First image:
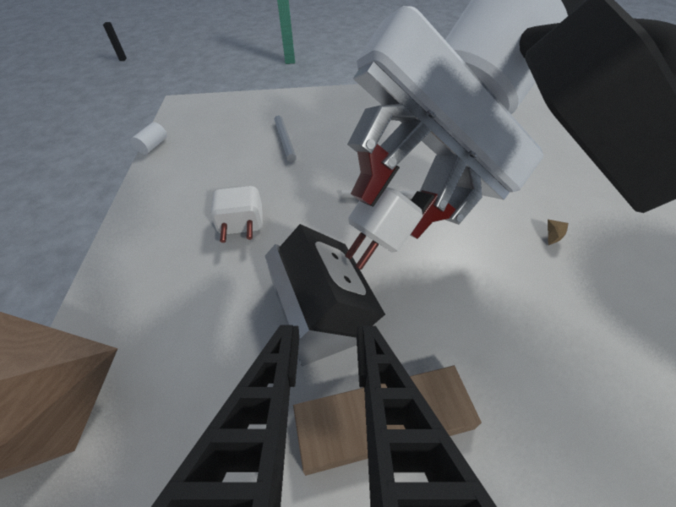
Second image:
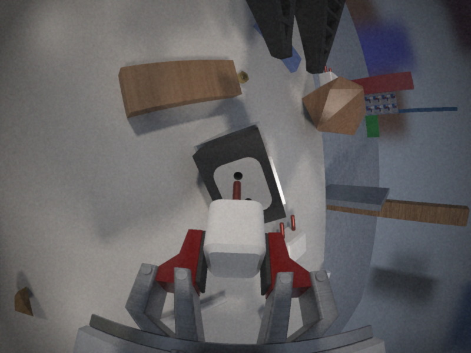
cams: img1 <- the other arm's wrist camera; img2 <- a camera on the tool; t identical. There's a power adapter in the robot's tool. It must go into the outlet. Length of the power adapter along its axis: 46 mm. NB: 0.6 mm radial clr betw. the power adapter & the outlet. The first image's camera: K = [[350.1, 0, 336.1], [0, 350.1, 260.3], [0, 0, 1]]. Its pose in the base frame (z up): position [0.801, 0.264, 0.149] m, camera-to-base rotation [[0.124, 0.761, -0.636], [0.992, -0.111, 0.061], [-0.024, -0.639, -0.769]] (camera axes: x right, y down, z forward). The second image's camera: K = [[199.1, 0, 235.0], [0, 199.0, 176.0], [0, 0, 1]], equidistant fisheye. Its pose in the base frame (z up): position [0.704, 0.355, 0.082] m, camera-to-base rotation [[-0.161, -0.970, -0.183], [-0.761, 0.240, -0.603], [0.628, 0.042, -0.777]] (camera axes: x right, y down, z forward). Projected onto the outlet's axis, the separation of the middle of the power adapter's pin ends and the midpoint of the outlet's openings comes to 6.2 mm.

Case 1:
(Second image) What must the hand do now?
Swing the power adapter's rear end 3° left and 19° to the near side, pivoting on its tip. Roll it 23° counterclockwise, as seen from its rear end. Move the power adapter 4 mm right and 1 mm to the near side. Then push it straight in.
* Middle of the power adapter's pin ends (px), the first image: [352, 262]
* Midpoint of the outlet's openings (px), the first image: [341, 267]
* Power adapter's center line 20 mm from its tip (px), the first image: [371, 234]
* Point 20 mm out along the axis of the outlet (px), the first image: [364, 244]
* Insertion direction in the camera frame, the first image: [-0.65, 0.66, 0.37]
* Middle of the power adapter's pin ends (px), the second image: [236, 194]
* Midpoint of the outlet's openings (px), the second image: [243, 189]
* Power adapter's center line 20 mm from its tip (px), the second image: [235, 221]
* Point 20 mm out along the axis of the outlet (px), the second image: [242, 205]
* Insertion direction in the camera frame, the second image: [0.07, -0.38, 0.92]
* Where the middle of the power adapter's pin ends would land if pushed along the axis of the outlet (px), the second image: [237, 190]
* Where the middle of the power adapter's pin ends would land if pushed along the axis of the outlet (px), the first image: [345, 269]
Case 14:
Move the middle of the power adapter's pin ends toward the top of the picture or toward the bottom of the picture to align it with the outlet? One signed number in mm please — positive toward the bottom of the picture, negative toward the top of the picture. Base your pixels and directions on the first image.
-3
